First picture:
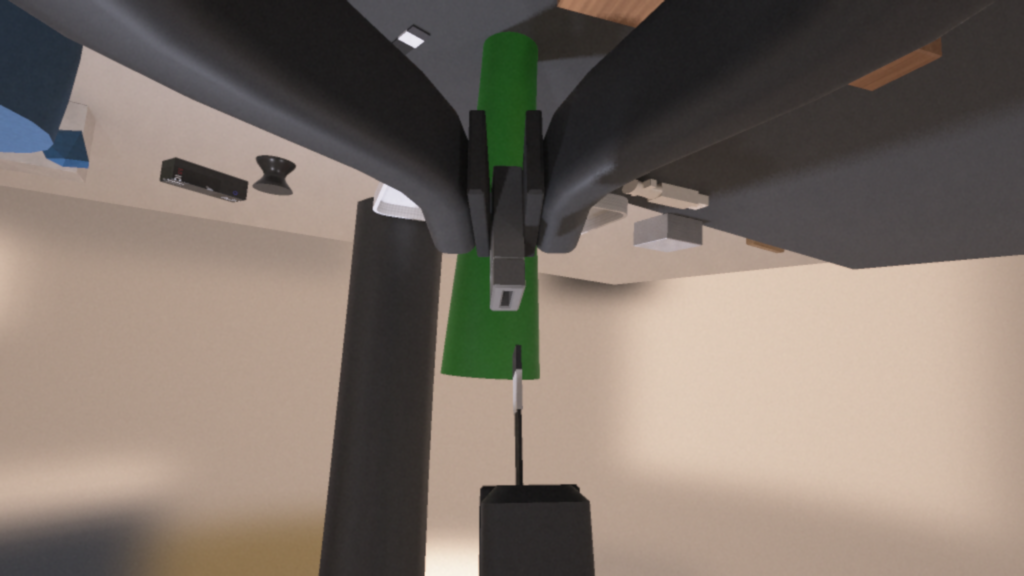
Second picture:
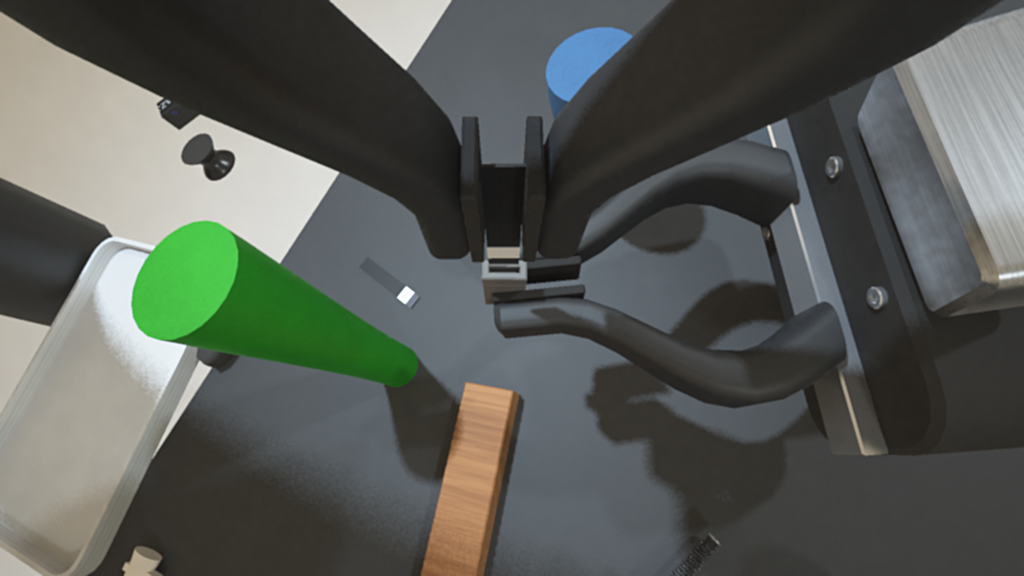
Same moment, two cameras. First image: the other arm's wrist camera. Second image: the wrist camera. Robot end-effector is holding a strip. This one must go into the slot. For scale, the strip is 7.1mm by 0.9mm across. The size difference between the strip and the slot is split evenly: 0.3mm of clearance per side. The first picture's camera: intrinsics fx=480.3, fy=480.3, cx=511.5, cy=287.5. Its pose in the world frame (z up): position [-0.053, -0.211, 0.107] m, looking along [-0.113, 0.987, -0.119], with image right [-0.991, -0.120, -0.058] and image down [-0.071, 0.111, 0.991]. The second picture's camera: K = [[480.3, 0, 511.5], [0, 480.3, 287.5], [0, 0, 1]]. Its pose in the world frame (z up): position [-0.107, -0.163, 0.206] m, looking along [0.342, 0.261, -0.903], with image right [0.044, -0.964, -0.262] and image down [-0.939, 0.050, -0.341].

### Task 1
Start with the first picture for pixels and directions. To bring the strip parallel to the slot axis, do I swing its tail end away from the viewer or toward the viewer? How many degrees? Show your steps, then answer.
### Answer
If it were straight, the strip would be seen about 75° from end-on
It's seen about 75° from end-on
Its tail end leans 75 - 75 = 0°
So: 0 degrees
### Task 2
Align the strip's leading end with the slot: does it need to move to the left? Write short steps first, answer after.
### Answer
Tip at (516, 350), slot at (506, 299)
Gap along the axis ≈ 8.9 mm
Pushed straight in, it lands at (515, 300)
Its miss has a component of 9.1 px to the right
Scale that way ≈ 5.8 px/mm
Offset = 9.1 / 5.8 = 1.6 mm
So: Yes
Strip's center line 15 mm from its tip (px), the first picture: (518, 445)
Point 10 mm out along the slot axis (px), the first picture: (507, 356)
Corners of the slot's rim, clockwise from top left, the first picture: (503, 291), (513, 291), (509, 307), (500, 307)
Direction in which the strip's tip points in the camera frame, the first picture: [-0.01, -0.92, 0.38]
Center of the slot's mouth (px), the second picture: (504, 269)
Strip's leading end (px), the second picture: (503, 262)
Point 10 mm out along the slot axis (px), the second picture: (504, 254)
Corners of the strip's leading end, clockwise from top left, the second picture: (488, 260), (518, 260), (518, 264), (488, 264)
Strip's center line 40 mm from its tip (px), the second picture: (502, 170)
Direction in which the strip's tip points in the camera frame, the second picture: [-0.01, 0.31, 0.95]
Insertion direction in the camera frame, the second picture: [-0.01, 0.31, 0.95]
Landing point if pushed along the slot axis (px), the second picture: (503, 275)
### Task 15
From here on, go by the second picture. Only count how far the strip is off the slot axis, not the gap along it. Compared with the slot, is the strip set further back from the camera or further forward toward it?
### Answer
Further forward
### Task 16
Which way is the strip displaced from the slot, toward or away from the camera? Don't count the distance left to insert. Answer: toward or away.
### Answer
toward
